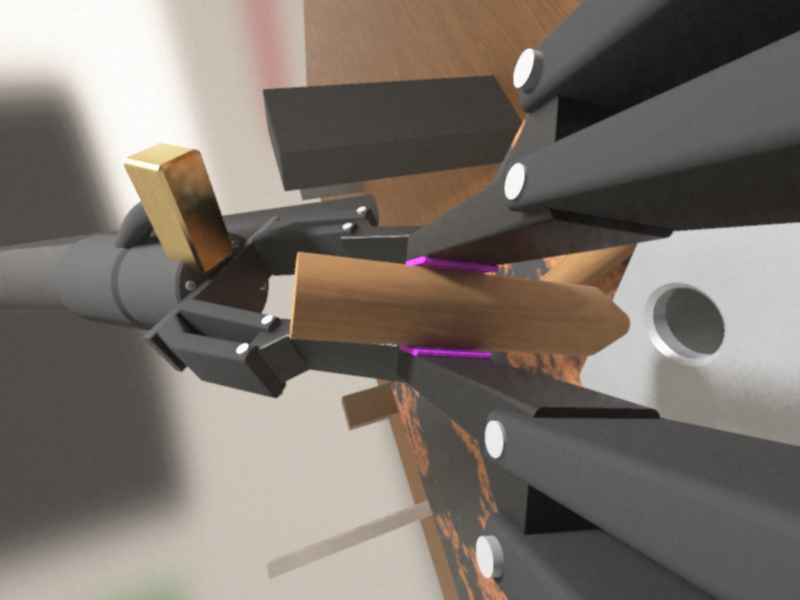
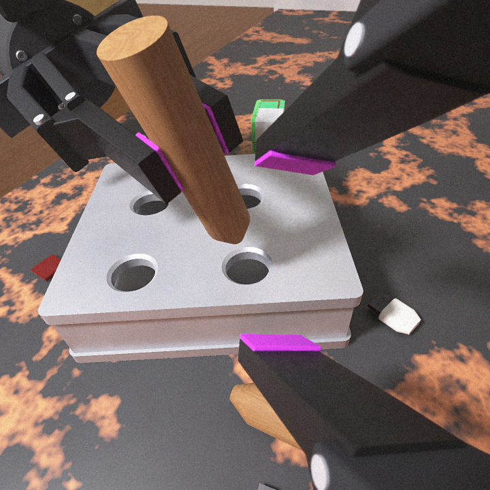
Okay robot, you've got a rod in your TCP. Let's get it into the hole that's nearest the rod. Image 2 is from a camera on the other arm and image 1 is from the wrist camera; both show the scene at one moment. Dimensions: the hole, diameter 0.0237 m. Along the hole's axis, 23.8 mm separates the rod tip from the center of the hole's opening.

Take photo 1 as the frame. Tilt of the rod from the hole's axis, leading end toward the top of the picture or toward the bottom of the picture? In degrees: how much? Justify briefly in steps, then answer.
Leading end at (619,324)
50 mm back along its center line: (470,310)
If it were straight, that would be at (474,366)
The difference has a component of 53.5 px toward the top of the picture
At about 3.73 px/mm, that's 53.5 / 3.73 = 14.3 mm
Its rear end leans asin(14.3 / 50) = 17° that way, so its leading end points toward the bottom of the picture
So: Down, 17°

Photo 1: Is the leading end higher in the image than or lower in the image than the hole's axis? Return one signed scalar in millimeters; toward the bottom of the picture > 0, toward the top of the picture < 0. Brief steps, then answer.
Leading end at (619,324), hole at (681,324)
Gap along the axis ≈ 23.8 mm
Pushed straight in, it lands at (677,307)
Its miss has a component of 17.8 px toward the top of the picture
Scale that way ≈ 3.23 px/mm
Offset = 17.8 / 3.23 = 5.5 mm
So: -5.5
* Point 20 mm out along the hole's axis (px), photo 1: (633,339)
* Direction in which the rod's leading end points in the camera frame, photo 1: [0.96, 0.09, 0.28]
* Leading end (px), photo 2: (236,237)
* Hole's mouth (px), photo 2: (247,265)
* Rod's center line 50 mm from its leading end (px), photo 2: (196,162)
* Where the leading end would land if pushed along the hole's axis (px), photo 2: (239,270)
